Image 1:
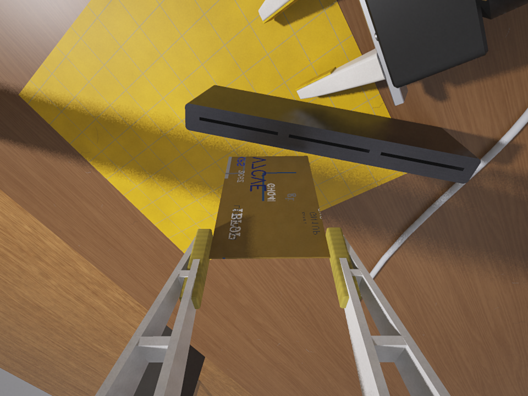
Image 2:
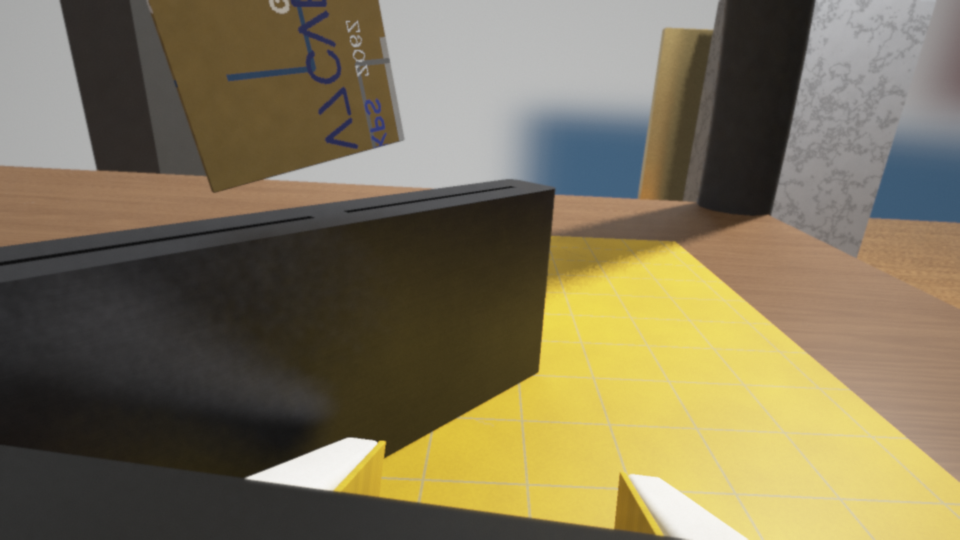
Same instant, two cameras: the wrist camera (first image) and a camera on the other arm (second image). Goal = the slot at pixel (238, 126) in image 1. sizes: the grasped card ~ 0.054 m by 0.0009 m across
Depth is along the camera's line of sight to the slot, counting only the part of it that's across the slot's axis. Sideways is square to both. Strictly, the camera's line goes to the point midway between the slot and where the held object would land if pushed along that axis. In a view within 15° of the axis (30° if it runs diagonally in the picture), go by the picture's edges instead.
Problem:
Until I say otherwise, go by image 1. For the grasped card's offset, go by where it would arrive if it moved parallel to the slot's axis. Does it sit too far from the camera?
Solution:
Yes.
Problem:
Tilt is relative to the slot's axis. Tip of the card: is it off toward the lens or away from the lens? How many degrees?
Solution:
Toward the lens, 3°
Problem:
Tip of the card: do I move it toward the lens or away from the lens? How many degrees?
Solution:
Away from the lens, 3°
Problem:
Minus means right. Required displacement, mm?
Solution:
27.3 mm
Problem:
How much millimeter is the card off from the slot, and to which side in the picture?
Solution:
27.3 mm to the right
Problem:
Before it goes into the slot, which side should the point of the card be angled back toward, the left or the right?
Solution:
It should be angled back toward the right.
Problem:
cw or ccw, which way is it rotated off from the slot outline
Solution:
ccw
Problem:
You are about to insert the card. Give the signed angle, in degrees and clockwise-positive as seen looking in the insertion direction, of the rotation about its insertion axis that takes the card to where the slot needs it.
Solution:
+9°
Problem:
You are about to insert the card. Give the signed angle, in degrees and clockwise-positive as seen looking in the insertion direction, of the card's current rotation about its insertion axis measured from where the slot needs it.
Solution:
-9°
